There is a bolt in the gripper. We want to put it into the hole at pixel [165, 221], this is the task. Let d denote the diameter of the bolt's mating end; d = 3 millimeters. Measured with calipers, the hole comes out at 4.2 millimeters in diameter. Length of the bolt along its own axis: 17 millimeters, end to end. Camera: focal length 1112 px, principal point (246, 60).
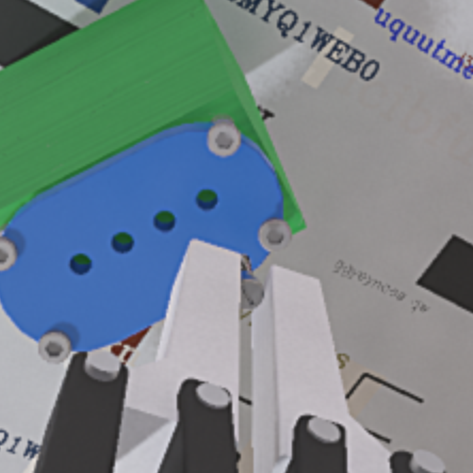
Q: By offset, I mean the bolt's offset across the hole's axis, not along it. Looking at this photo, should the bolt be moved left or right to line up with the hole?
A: It should be moved left.
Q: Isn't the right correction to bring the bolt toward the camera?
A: Yes
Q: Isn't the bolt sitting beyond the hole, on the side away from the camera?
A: Yes
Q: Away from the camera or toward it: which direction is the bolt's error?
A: Away from the camera.
